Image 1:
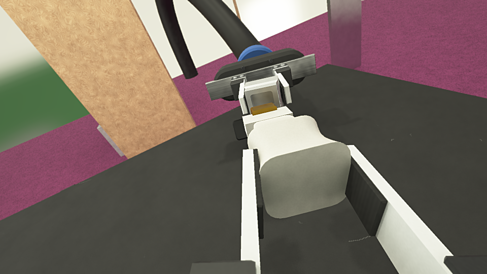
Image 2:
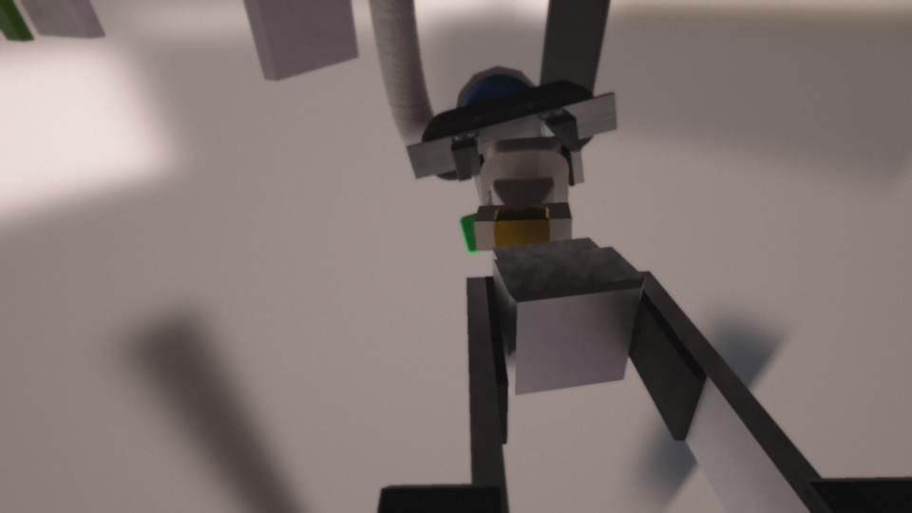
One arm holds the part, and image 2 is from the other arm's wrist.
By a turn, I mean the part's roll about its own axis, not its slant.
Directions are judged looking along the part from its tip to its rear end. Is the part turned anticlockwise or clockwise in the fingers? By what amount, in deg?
8° clockwise
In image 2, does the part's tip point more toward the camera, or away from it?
toward
